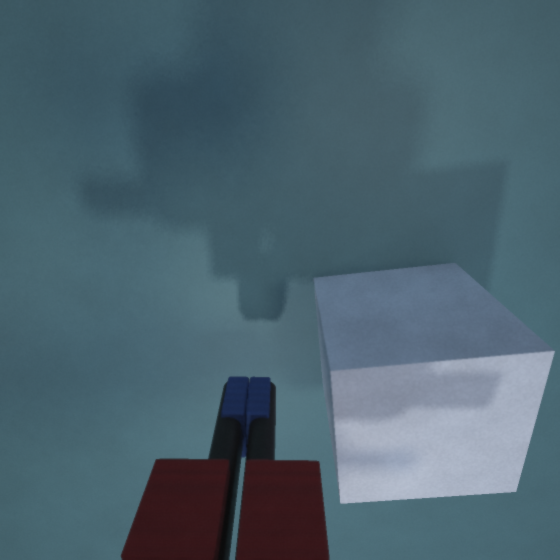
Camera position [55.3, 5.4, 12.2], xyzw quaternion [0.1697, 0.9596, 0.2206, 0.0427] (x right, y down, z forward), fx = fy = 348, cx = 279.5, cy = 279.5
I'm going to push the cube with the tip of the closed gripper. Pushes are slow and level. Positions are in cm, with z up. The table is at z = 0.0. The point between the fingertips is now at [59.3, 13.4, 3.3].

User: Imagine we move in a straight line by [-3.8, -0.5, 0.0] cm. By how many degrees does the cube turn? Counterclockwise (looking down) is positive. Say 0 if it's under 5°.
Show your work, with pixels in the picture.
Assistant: The push goes from [250, 397] to [354, 356].
In the picture, it goes mostly right.
The center of mass is at [402, 372]. Projected to the push's height, it's at [408, 383].
The push's line passes above the center of mass.
Pushing right, above the center of mass, turns it clockwise.
Answer: -19

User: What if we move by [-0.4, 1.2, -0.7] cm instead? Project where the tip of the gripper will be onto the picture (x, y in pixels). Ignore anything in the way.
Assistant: [274, 404]

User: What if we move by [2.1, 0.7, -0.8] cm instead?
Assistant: [208, 408]
